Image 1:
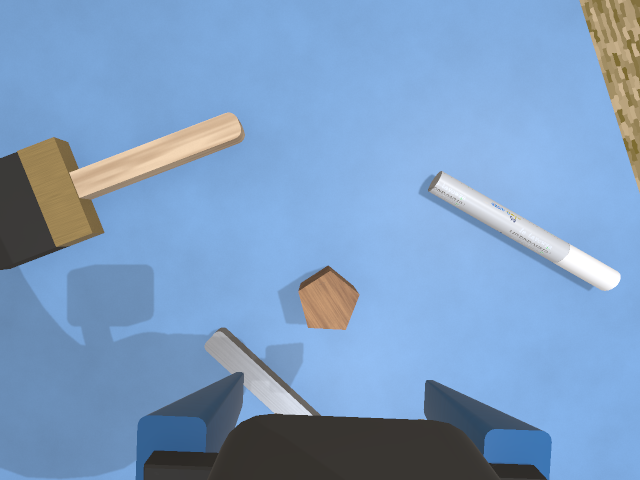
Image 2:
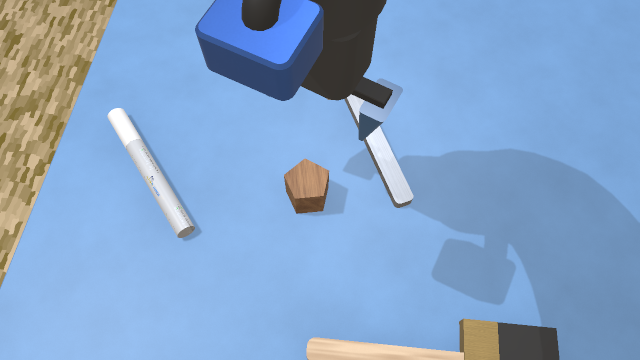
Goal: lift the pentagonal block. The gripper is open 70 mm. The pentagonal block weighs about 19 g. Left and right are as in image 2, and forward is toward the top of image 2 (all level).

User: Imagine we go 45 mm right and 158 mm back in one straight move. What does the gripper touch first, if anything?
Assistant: Nothing
